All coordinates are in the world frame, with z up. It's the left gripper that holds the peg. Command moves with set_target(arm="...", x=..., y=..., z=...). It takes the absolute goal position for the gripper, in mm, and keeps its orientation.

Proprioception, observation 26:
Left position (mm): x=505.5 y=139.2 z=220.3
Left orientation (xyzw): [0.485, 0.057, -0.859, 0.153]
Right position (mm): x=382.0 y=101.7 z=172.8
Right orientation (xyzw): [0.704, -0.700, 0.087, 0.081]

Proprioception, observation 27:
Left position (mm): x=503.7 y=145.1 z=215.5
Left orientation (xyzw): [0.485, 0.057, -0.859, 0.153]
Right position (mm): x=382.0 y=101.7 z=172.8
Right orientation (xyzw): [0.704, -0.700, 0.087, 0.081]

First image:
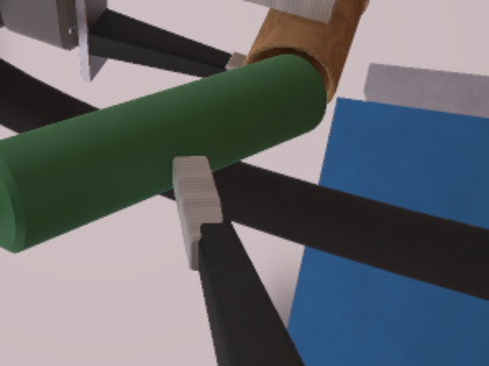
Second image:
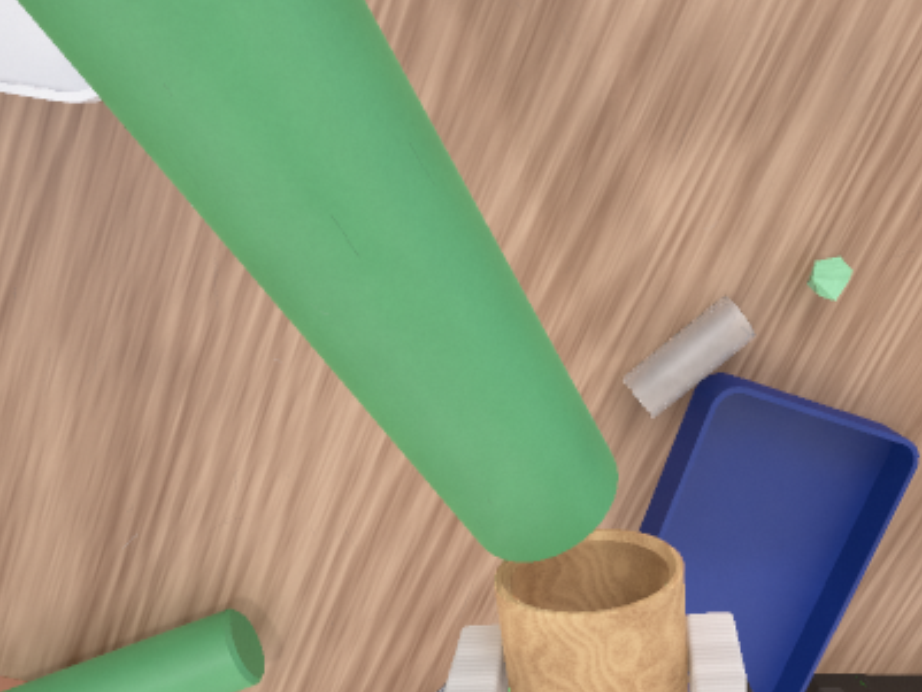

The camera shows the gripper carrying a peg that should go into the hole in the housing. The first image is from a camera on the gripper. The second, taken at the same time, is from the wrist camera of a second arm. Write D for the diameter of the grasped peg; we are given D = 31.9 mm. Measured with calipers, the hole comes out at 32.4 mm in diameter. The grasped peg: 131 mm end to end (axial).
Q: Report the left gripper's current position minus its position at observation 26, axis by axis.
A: x=-1.8 y=5.9 z=-4.8
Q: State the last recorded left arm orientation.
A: [0.485, 0.057, -0.859, 0.153]
